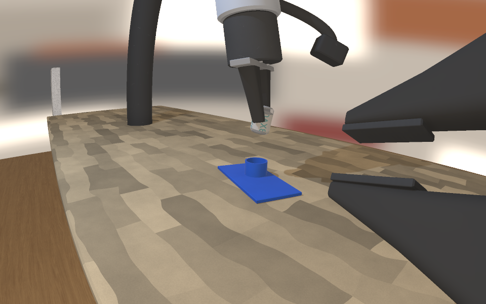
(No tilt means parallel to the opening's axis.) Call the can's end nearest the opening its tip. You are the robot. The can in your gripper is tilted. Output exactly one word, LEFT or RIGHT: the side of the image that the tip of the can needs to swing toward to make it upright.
RIGHT
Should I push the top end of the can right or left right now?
Left
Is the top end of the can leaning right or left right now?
Right
